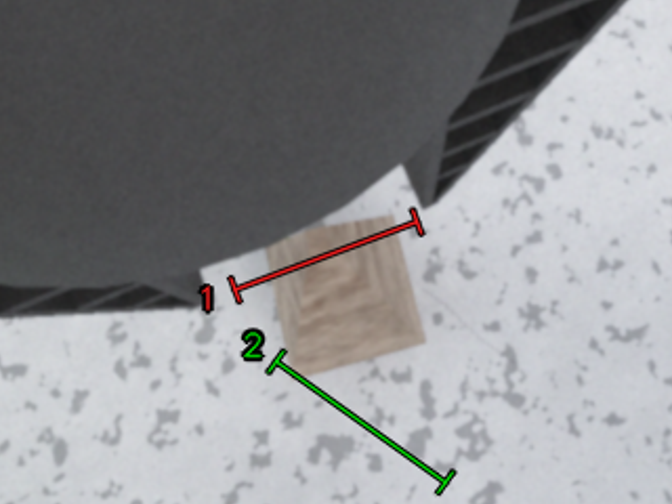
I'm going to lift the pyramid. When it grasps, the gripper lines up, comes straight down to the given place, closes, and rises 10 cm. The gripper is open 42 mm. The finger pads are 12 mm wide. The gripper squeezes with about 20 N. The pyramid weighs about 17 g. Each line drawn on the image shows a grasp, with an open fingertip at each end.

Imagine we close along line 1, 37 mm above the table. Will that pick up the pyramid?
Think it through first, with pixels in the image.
Open fingertips: (235, 289) and (417, 221)
Way in: clear.
The fingers overlap it by 26 mm from their tips.
Width at the pads: 16 mm
Once gripped, the pads press on it about 15° from head-on.
Weight: about 17 g
Center of mass: (337, 281), 2 mm horizontally from the middle of where it's gripped
The pads can hold that.
Answer: Yes
